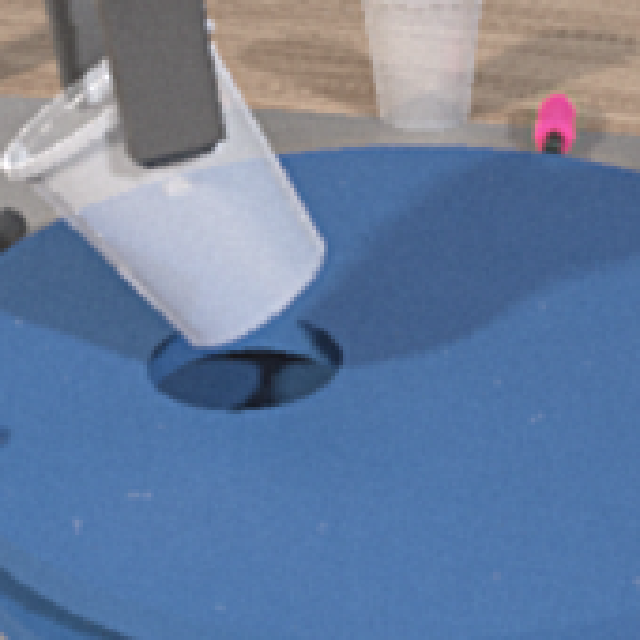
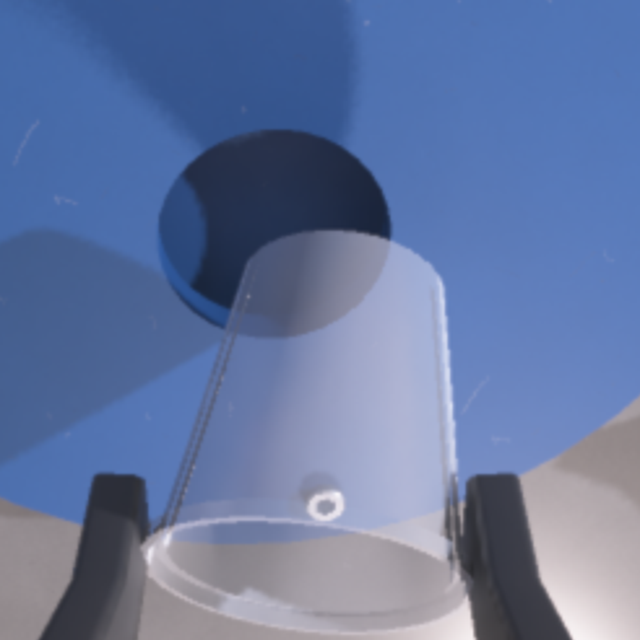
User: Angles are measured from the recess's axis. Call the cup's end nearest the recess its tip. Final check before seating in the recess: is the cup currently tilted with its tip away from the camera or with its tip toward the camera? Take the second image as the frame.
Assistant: It is tilted with its tip 27° toward the camera.

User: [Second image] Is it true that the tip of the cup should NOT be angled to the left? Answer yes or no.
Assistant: no

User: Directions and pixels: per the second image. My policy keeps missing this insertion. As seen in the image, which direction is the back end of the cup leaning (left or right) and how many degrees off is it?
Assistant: Left, 16 degrees

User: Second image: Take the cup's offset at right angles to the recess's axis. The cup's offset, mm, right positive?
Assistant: 7.5 mm

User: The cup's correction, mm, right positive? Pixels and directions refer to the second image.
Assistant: -7.5 mm

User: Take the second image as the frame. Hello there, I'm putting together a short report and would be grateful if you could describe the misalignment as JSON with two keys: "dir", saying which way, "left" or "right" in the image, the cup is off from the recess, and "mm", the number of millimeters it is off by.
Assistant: {"dir": "right", "mm": 7.5}
